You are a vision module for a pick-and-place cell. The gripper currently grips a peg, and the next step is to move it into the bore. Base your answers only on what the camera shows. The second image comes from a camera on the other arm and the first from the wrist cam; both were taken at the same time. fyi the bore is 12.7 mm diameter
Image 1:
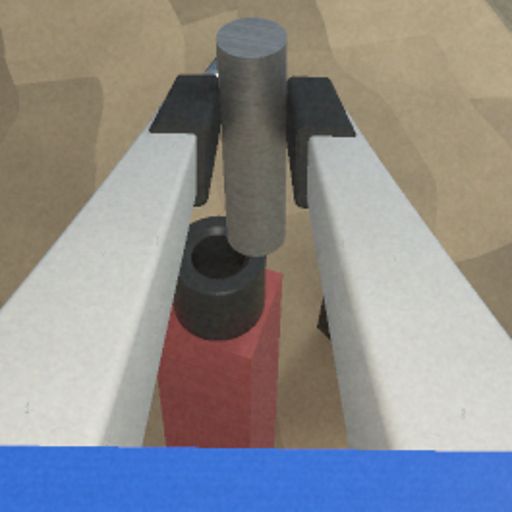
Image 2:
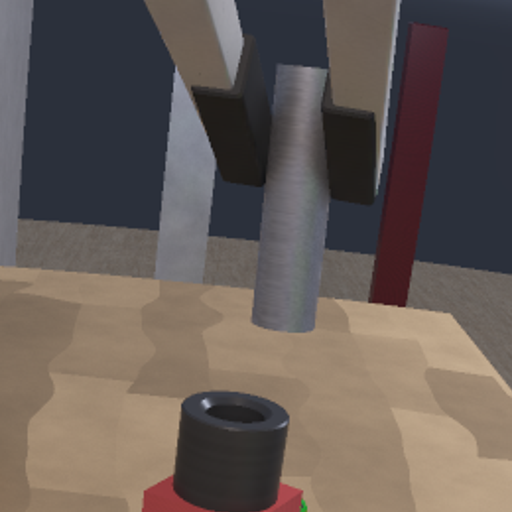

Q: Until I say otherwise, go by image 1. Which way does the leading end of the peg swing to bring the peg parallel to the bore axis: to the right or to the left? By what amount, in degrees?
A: 1.5° left
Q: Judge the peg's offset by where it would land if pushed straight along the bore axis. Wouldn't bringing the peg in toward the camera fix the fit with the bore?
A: No
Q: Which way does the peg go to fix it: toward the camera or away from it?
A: Away from the camera, 13.7 mm.
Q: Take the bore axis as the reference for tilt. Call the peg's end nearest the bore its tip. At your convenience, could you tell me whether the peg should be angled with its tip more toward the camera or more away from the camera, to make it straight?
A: Away
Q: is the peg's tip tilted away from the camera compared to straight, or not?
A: no
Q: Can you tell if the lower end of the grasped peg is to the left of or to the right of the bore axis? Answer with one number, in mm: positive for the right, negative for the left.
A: 8.5
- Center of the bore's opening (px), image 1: (217, 252)
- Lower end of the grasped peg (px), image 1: (256, 233)
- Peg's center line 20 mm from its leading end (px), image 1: (254, 161)
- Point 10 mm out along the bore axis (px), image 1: (217, 224)
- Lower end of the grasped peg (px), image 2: (282, 324)
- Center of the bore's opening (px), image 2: (235, 409)
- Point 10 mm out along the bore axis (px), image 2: (241, 364)
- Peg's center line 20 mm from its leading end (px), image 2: (294, 221)
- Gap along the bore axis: 23.6 mm
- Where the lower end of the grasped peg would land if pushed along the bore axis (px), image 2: (266, 438)
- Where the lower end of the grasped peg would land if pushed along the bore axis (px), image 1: (255, 301)
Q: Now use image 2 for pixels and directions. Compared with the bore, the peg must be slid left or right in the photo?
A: Left
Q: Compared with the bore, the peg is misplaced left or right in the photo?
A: Right
